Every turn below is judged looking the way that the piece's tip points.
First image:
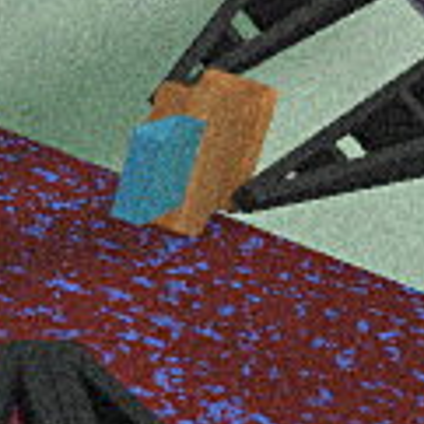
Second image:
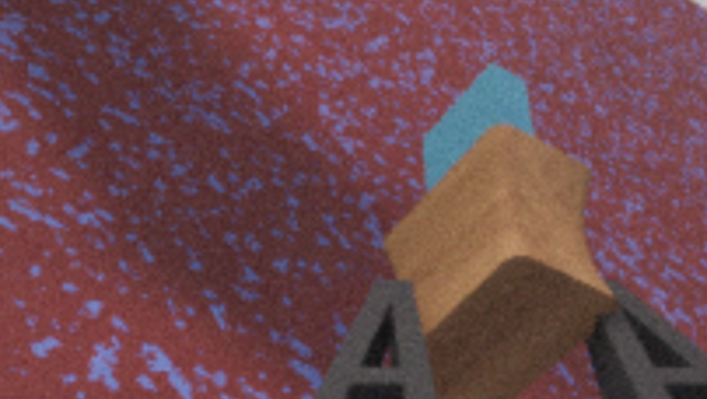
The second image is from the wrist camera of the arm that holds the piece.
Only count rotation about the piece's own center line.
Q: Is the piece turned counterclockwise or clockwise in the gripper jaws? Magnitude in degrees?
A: Clockwise, 31.7°
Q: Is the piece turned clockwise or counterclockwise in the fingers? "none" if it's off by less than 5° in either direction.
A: Clockwise
